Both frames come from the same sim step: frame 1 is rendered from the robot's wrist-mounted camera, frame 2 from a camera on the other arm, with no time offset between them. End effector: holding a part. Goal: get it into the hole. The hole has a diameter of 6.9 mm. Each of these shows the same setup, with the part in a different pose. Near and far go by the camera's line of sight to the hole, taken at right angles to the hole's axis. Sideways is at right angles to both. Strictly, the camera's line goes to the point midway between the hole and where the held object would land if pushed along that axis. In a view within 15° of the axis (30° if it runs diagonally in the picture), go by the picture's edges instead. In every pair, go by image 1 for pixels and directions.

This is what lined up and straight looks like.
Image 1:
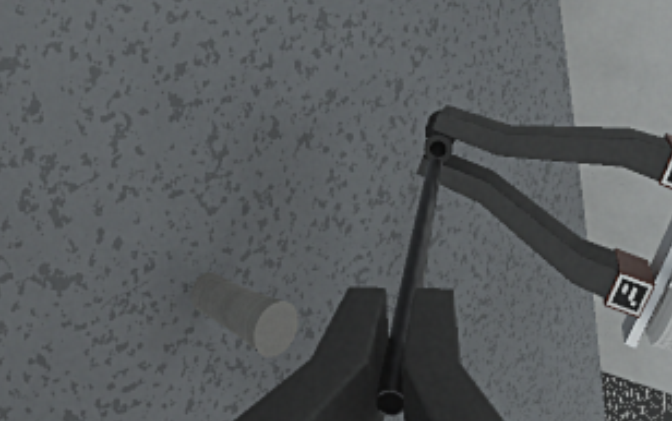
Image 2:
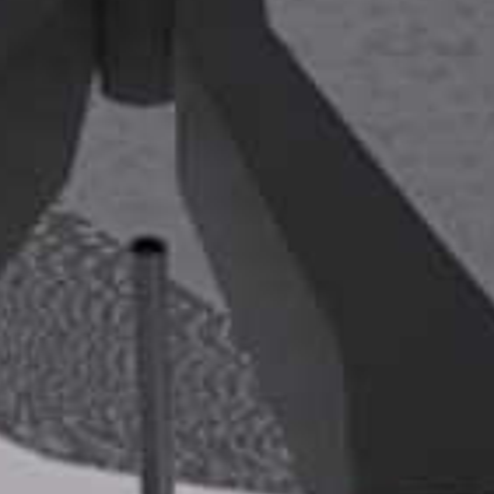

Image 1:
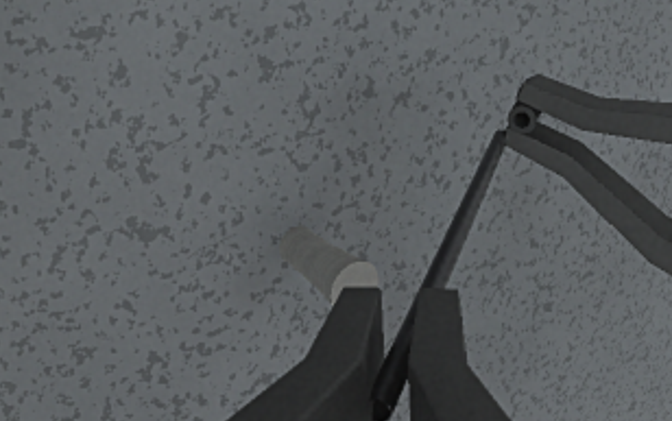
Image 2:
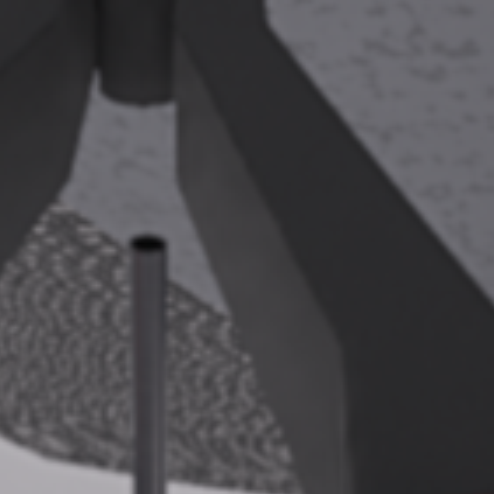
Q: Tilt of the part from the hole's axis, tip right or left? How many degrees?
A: left, 2°
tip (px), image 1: [501, 136]
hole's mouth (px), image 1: [521, 120]
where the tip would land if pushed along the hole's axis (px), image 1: [513, 115]

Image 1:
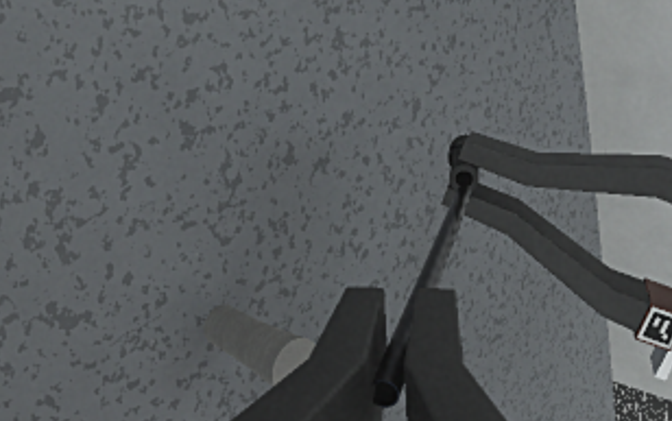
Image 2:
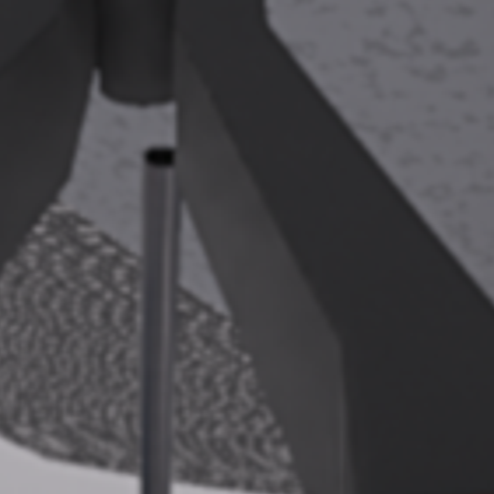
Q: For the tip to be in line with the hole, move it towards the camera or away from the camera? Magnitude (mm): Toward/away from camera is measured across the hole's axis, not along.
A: towards, 2.6 mm
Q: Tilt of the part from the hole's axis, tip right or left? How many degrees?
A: right, 4°
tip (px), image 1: [463, 193]
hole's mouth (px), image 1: [464, 179]
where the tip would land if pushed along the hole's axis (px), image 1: [464, 185]

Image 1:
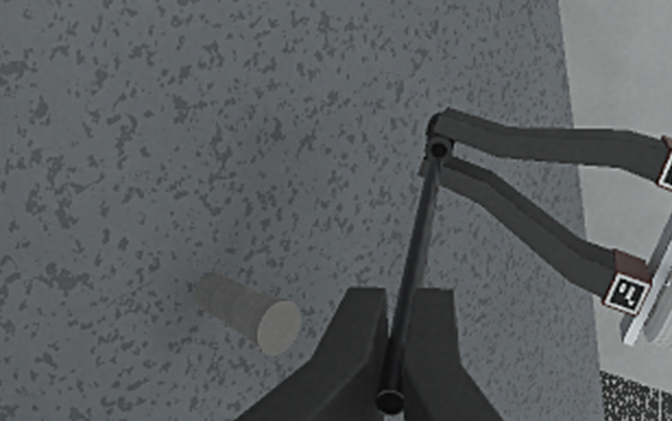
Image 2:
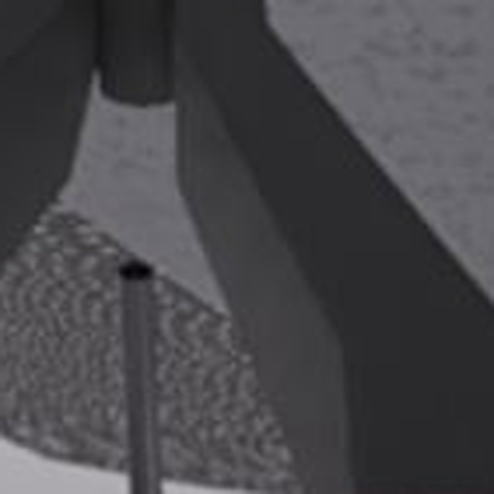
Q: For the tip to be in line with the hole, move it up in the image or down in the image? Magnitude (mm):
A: down, 1.9 mm
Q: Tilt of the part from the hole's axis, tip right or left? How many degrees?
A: 0°
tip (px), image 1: [435, 165]
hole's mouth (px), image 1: [438, 150]
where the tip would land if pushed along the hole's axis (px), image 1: [438, 146]
